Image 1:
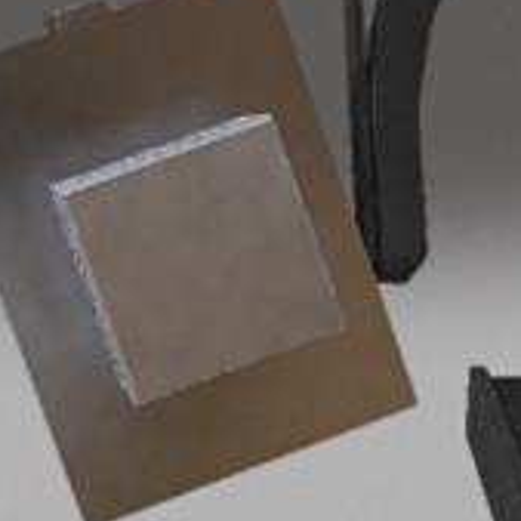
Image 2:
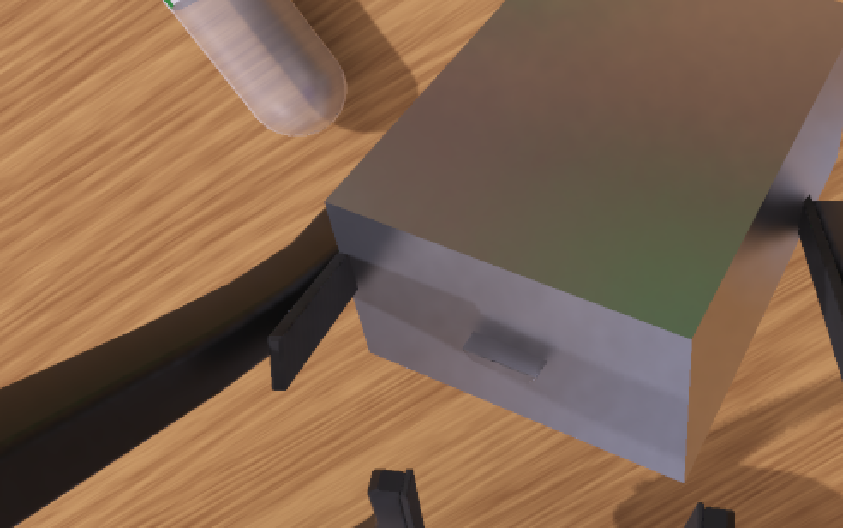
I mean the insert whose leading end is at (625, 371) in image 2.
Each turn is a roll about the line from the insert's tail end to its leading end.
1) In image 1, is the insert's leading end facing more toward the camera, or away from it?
toward
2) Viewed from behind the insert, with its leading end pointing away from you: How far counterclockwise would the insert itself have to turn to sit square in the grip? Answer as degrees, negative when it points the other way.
23
